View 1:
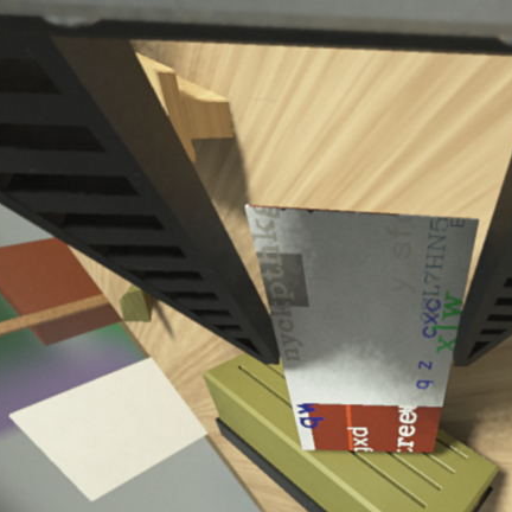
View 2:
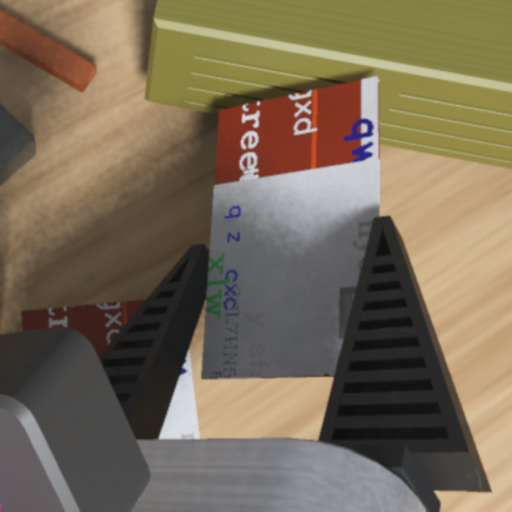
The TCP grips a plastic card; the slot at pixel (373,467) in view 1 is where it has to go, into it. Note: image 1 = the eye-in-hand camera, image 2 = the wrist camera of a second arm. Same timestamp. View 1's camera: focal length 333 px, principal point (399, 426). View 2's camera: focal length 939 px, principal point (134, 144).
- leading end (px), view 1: (368, 450)
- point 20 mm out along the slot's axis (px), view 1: (376, 437)
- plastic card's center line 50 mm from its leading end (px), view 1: (366, 346)
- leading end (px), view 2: (294, 94)
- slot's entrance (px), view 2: (283, 72)
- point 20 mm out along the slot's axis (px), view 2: (275, 130)
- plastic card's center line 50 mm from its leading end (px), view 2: (289, 250)
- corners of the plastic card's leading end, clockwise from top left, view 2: (222, 109), (373, 76), (374, 77), (224, 110)
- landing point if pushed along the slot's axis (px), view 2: (297, 77)
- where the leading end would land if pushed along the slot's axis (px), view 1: (367, 458)

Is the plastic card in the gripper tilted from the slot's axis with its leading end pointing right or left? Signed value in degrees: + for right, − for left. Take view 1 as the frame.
4

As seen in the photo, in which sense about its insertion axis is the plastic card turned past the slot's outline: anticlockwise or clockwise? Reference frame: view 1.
anticlockwise

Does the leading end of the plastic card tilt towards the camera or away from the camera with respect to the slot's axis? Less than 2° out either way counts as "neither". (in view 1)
towards

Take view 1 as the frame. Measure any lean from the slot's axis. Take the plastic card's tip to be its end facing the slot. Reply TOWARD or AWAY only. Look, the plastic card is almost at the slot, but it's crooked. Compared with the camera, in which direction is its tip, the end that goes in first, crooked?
TOWARD

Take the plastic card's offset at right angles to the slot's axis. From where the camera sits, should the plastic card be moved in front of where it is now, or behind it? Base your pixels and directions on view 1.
in front

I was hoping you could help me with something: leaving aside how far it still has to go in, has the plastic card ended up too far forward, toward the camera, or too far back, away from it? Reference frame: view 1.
back

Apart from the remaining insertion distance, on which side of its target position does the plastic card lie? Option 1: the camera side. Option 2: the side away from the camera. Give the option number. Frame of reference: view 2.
2
